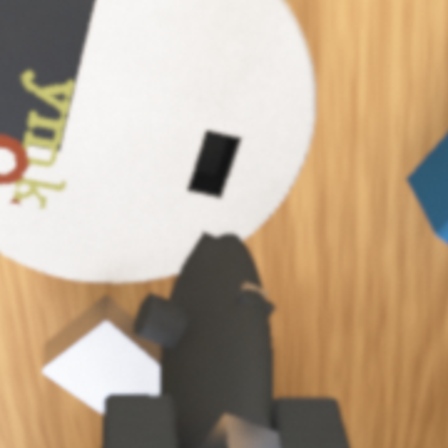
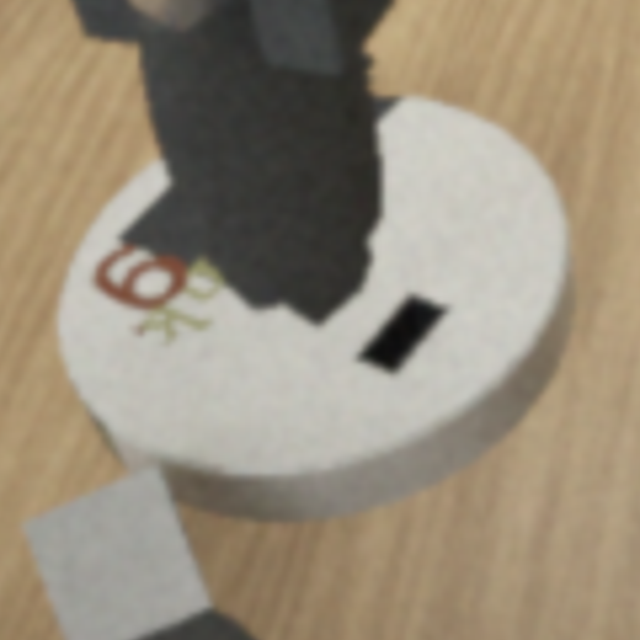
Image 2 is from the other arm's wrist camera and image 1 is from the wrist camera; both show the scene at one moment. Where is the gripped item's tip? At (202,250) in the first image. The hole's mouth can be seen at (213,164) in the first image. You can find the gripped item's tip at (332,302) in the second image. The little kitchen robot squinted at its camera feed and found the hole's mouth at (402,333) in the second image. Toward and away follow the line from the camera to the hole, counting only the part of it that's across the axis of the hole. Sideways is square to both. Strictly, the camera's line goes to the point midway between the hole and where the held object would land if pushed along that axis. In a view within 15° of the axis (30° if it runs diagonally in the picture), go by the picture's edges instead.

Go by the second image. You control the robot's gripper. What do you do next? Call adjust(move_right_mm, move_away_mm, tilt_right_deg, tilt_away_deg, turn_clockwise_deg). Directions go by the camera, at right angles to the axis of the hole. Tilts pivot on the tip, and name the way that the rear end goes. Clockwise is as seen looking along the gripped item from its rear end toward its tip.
adjust(5.8, 4.6, 2, 1, -12)
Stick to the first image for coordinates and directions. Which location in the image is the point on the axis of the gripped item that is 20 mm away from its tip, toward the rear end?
(211,348)
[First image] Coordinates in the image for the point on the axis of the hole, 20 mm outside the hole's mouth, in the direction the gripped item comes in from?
(229,240)
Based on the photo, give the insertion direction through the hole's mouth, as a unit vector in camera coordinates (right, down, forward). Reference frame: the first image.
[0.01, -0.60, 0.80]
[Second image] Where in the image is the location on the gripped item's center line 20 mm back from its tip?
(277,145)
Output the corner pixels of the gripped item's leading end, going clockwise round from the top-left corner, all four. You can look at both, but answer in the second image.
(300,315), (345,277), (364,290), (319,328)
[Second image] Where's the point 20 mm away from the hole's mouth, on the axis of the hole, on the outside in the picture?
(365,186)
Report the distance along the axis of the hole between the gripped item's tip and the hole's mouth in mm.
11.4 mm
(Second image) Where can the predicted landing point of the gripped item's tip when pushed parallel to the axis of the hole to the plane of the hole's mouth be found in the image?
(355,381)
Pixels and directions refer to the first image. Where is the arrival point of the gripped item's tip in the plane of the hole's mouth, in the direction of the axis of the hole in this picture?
(195,207)
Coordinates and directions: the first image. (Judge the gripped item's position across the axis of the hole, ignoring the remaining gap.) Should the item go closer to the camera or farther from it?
Closer
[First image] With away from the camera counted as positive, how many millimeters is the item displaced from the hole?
6.4 mm
